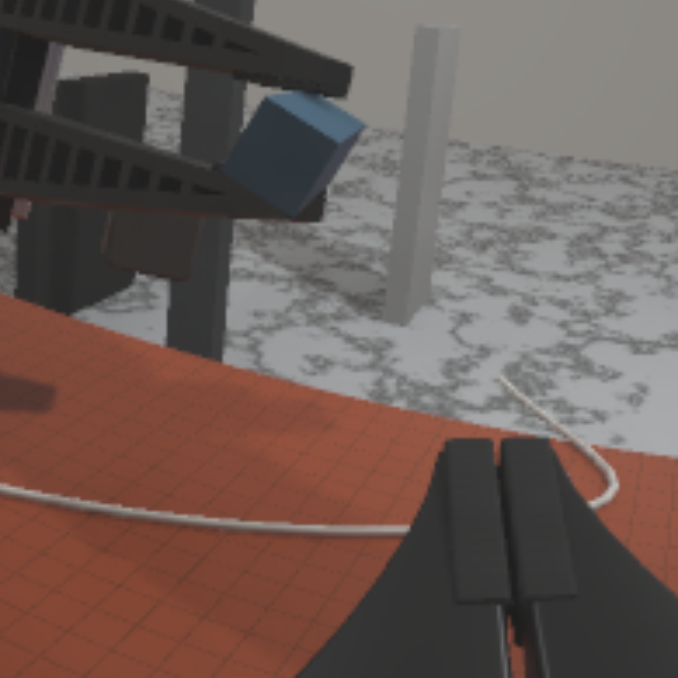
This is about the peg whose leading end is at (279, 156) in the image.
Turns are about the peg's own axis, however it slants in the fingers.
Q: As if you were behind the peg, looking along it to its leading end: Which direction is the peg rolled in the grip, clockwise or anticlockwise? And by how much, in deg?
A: Anticlockwise, 20.2°

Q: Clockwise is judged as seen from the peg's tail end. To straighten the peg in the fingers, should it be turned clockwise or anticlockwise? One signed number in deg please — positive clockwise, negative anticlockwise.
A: +20.2

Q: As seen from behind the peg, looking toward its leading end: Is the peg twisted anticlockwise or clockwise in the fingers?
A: Anticlockwise
